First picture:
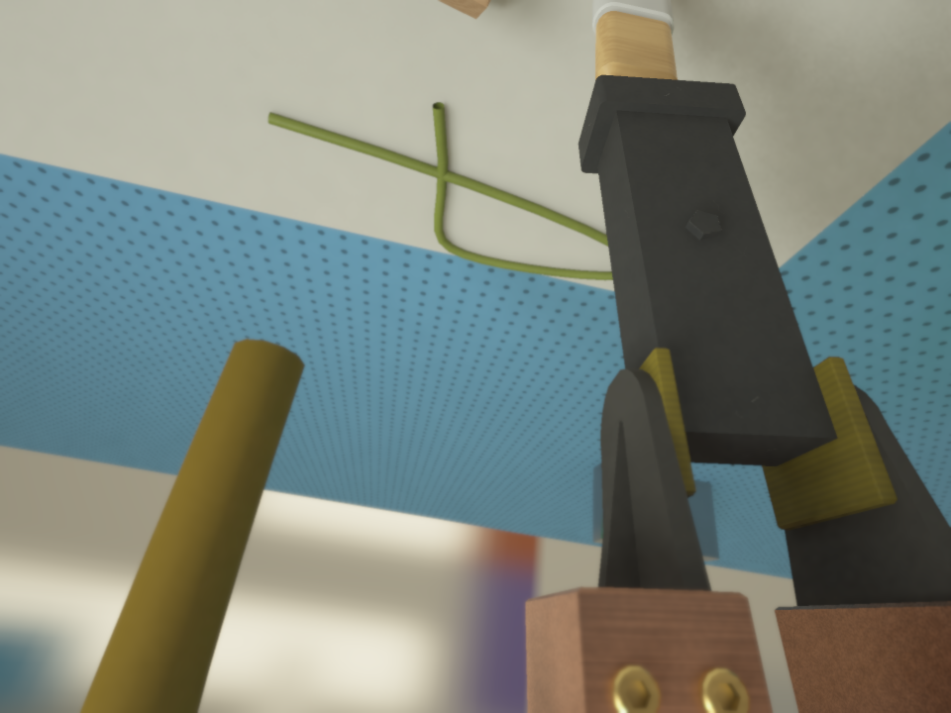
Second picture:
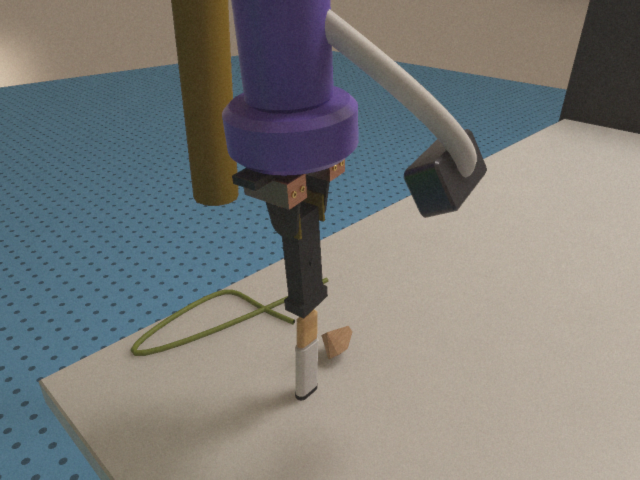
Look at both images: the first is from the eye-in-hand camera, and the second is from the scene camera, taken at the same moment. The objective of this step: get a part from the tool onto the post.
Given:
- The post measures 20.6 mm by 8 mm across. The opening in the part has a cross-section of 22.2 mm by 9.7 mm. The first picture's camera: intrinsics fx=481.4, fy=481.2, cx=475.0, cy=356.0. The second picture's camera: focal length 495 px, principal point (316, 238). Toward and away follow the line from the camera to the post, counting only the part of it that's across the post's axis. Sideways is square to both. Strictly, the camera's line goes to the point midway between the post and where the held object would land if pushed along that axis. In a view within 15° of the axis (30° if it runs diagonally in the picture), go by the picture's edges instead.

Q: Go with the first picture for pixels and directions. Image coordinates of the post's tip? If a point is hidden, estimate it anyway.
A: (636, 88)
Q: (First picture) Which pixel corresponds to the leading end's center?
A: (652, 117)
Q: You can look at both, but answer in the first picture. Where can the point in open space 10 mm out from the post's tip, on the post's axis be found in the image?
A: (638, 113)
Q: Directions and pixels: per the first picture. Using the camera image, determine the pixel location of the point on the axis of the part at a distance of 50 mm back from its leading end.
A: (693, 293)
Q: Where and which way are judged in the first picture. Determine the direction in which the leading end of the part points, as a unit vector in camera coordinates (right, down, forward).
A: [0.03, -0.88, 0.48]
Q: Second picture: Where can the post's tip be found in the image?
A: (307, 314)
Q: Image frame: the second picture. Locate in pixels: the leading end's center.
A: (306, 302)
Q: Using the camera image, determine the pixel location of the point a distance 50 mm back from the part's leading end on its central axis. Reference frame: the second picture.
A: (302, 247)
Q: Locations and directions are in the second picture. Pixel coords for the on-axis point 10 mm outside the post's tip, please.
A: (307, 303)
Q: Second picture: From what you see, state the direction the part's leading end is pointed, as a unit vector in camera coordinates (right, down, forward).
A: [0.05, 0.83, 0.55]
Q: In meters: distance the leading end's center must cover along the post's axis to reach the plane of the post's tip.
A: 0.0131 m
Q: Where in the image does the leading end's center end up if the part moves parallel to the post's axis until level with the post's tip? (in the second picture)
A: (306, 316)
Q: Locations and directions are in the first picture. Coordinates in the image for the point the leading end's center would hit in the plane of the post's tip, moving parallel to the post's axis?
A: (649, 83)
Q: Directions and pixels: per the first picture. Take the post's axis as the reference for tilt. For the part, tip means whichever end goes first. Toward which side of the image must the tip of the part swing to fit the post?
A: Right
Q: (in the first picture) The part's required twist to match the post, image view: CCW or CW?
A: CW
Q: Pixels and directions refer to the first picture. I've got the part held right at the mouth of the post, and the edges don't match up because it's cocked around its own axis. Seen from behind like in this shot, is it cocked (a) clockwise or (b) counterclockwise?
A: b
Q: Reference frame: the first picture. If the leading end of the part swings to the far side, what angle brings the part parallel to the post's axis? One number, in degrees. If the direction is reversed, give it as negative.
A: 3
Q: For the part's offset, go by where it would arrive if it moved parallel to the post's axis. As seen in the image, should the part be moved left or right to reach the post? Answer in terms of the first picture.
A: Left
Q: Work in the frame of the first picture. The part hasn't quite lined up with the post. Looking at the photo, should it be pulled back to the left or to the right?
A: It should be pulled back to the left.
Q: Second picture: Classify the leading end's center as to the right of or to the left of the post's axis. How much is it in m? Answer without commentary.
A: left, 0.0004 m
